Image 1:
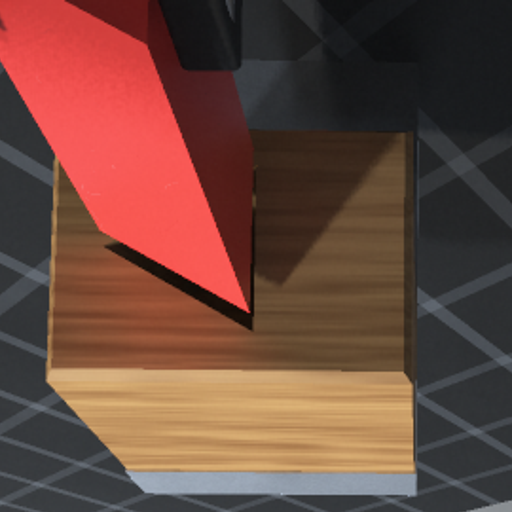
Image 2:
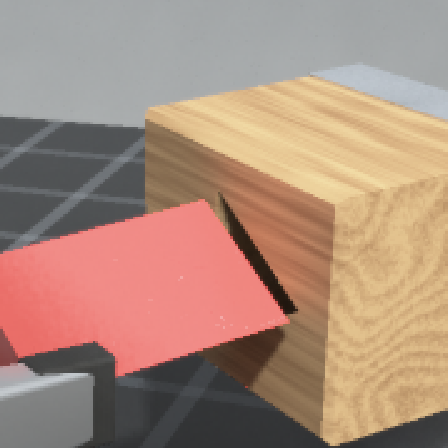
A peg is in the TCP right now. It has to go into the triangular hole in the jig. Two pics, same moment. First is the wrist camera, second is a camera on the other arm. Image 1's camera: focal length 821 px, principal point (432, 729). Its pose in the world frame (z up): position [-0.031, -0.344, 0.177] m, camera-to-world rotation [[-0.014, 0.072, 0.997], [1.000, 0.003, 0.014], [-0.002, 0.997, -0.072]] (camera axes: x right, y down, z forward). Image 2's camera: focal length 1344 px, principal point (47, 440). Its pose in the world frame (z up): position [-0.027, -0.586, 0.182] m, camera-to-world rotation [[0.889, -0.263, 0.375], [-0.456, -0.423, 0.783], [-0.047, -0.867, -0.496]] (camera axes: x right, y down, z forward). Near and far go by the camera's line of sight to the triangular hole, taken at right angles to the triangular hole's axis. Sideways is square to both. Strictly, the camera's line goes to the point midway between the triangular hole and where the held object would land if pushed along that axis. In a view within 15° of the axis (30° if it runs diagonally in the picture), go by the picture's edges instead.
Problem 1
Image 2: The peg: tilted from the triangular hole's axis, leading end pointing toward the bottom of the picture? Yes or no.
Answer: No

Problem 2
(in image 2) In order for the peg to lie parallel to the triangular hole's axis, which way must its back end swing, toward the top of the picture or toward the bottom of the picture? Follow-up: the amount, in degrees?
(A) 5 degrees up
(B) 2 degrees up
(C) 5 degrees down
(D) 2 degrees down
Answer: B

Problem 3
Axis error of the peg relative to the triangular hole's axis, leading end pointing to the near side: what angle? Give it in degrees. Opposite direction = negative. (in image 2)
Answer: -1

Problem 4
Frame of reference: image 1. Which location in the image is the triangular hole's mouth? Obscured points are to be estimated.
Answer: (204, 247)

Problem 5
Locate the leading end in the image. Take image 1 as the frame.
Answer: (201, 230)

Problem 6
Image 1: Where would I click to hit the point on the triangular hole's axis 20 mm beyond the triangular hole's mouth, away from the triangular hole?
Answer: (171, 165)

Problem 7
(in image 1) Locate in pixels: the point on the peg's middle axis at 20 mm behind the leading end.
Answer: (164, 140)

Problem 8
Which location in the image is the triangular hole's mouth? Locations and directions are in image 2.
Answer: (242, 278)

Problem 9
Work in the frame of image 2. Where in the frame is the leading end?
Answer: (231, 289)

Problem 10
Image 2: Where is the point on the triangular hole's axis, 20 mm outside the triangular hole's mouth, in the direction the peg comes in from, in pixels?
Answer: (154, 301)

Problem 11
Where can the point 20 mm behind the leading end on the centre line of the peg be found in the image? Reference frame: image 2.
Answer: (144, 315)

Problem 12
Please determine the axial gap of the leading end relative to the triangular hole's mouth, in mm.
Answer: 2.4 mm

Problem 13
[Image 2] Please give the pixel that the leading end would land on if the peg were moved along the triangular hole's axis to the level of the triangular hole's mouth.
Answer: (241, 286)

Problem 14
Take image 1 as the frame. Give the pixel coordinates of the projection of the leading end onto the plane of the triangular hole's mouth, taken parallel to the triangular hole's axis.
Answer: (204, 238)
